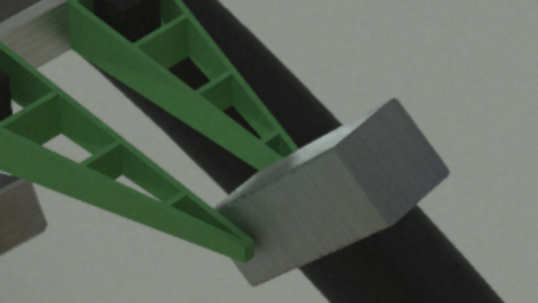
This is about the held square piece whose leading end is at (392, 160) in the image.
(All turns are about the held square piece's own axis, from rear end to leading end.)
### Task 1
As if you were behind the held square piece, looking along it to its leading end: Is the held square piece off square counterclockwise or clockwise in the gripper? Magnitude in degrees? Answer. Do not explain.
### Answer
clockwise, 4°

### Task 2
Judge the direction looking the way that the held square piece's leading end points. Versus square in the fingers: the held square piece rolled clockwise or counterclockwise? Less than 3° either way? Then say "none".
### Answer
clockwise

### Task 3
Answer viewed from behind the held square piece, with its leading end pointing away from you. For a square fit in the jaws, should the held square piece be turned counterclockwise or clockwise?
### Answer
counterclockwise

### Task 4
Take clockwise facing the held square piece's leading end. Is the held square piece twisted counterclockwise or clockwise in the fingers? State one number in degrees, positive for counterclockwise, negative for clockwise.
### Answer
4

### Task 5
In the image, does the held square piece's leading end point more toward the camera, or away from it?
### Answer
toward
